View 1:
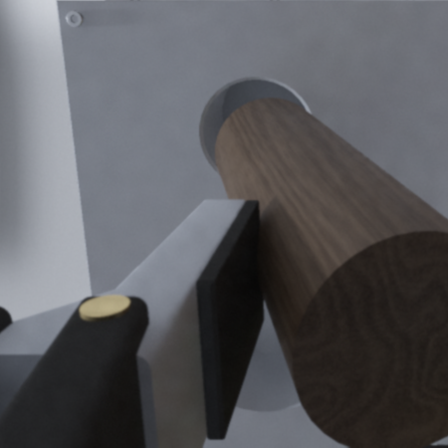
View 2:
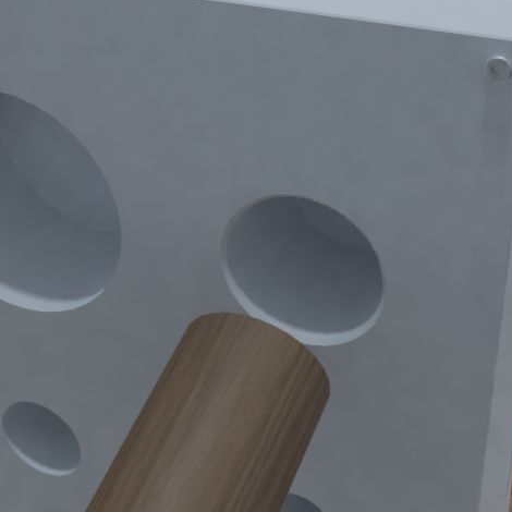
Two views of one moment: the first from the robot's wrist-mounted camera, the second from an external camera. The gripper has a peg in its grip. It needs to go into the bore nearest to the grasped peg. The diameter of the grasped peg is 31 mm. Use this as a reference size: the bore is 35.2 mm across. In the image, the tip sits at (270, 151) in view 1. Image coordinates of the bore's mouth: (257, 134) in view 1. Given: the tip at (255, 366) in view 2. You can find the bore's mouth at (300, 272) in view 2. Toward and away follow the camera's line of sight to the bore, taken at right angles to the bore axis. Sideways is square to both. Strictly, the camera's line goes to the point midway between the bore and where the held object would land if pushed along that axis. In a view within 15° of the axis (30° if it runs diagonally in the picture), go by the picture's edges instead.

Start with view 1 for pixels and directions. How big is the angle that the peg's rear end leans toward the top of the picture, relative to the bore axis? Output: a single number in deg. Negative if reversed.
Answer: -0.2
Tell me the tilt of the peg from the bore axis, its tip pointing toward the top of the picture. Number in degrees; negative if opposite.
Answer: +0.2
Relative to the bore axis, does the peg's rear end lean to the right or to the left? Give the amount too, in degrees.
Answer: 14.5 deg right
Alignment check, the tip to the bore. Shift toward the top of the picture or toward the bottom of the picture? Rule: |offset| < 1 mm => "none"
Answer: none
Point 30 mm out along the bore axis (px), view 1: (245, 156)
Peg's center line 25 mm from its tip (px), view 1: (287, 174)
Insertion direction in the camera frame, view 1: [-0.06, -0.25, 0.97]
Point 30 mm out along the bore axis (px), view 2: (244, 354)
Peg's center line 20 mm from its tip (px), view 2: (215, 448)
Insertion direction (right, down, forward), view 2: [0.44, -0.46, 0.77]
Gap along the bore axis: 25 mm
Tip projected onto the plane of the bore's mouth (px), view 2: (301, 297)
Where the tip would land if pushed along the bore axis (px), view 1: (277, 133)
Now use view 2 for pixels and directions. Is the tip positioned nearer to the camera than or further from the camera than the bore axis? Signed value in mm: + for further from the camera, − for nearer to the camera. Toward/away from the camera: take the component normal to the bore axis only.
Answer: +6
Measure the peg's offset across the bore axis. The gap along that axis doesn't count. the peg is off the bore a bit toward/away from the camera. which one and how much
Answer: away, 6 mm
